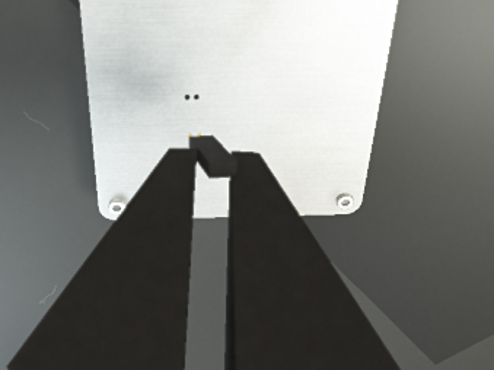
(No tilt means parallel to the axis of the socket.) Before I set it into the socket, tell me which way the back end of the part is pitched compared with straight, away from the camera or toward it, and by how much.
Toward the camera by 13.0°
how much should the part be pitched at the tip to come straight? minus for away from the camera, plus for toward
+13.0°
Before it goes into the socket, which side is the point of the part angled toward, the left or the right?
It's angled toward the left.
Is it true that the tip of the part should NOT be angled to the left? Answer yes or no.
yes
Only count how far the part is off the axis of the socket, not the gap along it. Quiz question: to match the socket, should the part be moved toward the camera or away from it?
Toward it
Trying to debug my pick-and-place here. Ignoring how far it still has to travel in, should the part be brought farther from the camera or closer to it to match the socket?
Closer
